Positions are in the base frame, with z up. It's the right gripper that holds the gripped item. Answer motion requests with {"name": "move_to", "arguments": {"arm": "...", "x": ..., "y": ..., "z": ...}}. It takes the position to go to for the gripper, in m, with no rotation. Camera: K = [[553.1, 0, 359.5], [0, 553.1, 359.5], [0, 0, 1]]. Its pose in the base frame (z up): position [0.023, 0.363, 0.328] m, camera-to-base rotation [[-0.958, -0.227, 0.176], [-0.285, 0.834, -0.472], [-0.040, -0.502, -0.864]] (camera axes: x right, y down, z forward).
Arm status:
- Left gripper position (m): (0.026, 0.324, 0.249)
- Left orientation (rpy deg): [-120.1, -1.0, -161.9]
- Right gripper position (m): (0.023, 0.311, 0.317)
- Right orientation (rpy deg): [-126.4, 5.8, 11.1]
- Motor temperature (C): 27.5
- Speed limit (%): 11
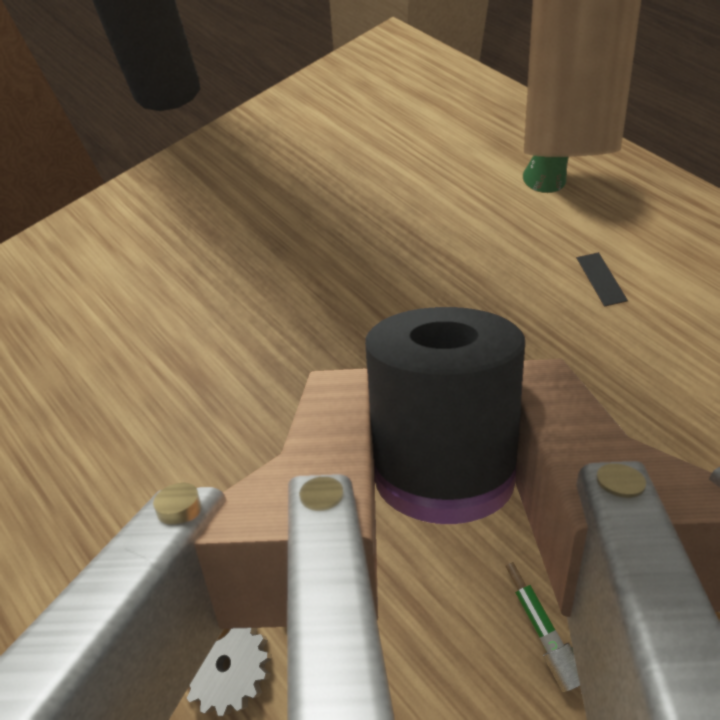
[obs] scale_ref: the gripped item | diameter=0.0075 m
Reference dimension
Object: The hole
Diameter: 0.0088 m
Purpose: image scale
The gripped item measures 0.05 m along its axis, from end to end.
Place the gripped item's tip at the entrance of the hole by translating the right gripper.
{"name": "move_to", "arguments": {"arm": "right", "x": 0.031, "y": 0.313, "z": 0.288}}

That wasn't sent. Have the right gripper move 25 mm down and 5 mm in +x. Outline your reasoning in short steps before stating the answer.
Now at (0.023, 0.311, 0.317)
Move by (0.005, 0.000, -0.025)
x: 0.023 + 0.005 = 0.028
y: 0.311 + 0.000 = 0.311
z: 0.317 - 0.025 = 0.292
So: {"name": "move_to", "arguments": {"arm": "right", "x": 0.028, "y": 0.311, "z": 0.292}}
